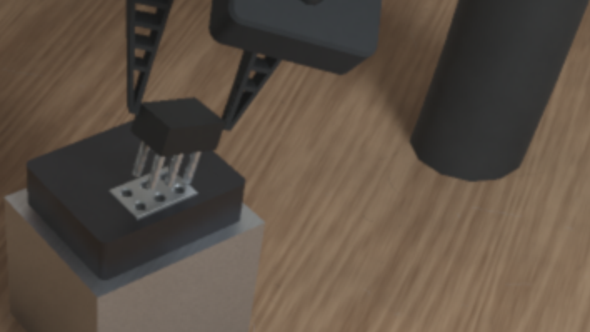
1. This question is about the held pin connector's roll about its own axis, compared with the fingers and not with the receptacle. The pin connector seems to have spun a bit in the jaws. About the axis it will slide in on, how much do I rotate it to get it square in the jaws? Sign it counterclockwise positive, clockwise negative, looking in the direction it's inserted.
-29°
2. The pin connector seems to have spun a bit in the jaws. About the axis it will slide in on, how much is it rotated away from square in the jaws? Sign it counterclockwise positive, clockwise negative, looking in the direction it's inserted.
29°
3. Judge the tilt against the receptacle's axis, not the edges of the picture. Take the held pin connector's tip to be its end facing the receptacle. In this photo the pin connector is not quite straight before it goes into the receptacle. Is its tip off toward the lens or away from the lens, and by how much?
Toward the lens, 11°
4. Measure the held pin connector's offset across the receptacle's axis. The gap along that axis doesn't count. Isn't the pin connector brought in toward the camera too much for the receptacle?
No
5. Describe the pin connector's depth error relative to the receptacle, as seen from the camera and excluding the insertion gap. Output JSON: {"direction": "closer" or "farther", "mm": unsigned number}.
{"direction": "farther", "mm": 5.4}
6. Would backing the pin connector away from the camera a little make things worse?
Yes
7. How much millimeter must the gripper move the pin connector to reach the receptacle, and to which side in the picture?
3.8 mm to the left
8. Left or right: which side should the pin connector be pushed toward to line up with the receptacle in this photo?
left
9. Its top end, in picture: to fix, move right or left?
left
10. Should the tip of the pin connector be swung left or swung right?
It should be swung right.
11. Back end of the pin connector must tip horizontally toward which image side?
Left
